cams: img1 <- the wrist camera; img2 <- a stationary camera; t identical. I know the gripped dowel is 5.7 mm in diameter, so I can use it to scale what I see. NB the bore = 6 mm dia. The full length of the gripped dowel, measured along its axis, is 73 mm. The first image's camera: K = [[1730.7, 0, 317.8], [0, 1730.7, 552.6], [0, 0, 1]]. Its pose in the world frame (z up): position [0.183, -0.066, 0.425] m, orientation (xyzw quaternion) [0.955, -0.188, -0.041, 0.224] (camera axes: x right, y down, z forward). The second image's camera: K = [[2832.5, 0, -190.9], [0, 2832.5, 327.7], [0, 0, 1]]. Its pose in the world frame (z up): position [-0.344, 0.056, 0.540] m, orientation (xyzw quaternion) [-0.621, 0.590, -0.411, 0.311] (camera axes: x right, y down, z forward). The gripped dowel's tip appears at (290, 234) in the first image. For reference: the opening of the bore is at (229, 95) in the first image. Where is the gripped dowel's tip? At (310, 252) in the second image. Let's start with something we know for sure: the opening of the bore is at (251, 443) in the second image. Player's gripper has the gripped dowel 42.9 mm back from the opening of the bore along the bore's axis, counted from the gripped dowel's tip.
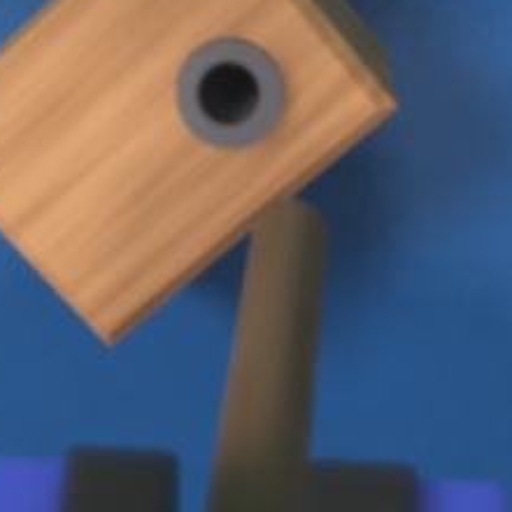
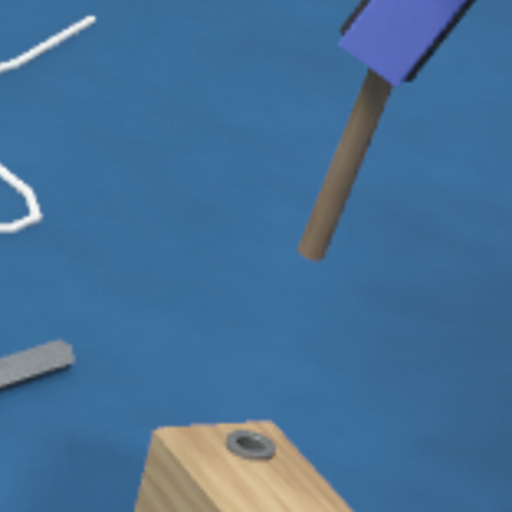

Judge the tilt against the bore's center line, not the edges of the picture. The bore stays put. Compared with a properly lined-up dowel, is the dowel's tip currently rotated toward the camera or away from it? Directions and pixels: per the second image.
The tip is rotated 3° away from the camera.
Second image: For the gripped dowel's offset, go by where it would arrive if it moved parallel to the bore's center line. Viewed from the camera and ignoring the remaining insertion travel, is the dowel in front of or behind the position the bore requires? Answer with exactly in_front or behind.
behind
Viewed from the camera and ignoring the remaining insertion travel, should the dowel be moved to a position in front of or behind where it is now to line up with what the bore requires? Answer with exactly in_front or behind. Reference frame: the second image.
in_front
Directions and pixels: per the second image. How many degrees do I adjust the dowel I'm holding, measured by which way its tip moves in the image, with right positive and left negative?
6°
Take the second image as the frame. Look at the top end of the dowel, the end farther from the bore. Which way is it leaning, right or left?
Right
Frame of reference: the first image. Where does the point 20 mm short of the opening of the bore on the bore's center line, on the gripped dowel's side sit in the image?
(220, 142)
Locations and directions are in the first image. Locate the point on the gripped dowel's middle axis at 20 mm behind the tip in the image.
(275, 353)
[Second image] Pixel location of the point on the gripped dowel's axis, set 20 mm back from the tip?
(343, 170)
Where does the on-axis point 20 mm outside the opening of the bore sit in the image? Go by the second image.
(272, 360)
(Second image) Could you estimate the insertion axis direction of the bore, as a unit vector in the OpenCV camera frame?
[-0.14, 0.87, 0.47]
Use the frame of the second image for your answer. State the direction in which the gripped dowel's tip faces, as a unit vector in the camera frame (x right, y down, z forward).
[-0.24, 0.82, 0.53]
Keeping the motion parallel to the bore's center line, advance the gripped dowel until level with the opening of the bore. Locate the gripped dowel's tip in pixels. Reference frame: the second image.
(265, 432)
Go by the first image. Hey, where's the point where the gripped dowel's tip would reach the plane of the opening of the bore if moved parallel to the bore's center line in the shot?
(294, 112)
